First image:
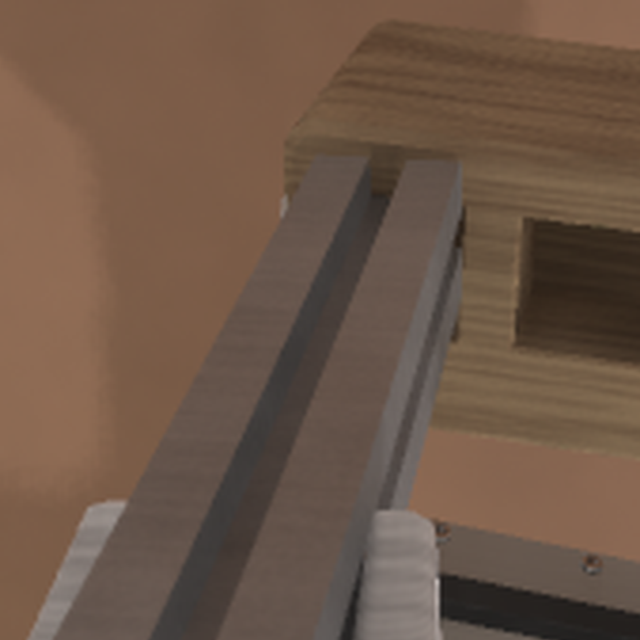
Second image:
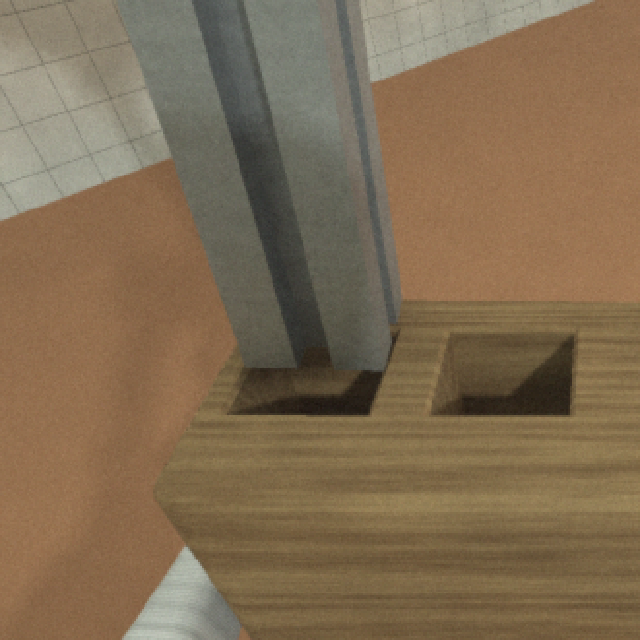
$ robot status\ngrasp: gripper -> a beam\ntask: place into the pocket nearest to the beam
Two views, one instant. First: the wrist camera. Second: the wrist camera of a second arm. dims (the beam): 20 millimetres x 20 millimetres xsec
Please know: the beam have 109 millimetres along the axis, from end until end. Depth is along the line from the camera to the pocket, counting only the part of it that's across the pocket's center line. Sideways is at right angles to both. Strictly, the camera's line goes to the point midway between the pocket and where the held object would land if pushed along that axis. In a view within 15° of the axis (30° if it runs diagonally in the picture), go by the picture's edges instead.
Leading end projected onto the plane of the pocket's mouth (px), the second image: (332, 339)
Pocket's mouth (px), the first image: (387, 267)
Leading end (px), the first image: (391, 226)
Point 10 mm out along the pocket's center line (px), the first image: (371, 298)
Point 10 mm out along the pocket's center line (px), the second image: (295, 312)
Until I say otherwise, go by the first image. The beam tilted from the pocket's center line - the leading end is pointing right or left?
Left
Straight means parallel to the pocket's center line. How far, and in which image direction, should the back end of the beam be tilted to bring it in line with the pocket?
3° to the left
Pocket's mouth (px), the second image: (315, 367)
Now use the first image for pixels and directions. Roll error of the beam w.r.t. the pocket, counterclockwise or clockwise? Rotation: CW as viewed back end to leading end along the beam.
Counterclockwise
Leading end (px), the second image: (329, 330)
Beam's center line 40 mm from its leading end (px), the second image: (264, 54)
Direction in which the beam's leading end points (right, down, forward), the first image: [0.08, -0.57, 0.82]
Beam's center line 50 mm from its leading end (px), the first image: (321, 409)
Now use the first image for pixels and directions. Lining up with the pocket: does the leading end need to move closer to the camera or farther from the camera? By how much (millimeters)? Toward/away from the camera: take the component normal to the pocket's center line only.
Farther, 6.8 mm
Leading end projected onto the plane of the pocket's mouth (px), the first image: (393, 221)
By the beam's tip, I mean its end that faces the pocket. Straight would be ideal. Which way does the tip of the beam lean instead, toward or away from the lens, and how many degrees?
Away from the lens, 3°
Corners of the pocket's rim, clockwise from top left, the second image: (270, 327), (396, 328), (367, 412), (224, 411)
